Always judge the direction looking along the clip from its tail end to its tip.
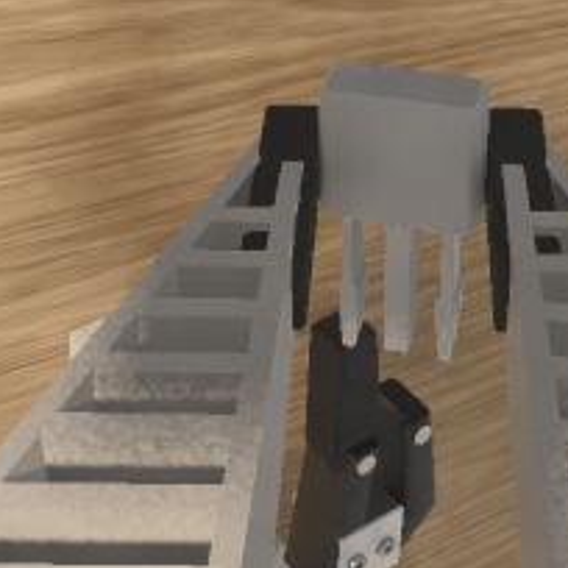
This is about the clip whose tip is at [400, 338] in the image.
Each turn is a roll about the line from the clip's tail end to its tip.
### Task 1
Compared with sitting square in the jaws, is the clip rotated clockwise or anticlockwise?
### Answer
clockwise
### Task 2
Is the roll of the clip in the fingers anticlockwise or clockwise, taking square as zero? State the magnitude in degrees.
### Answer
clockwise, 11°
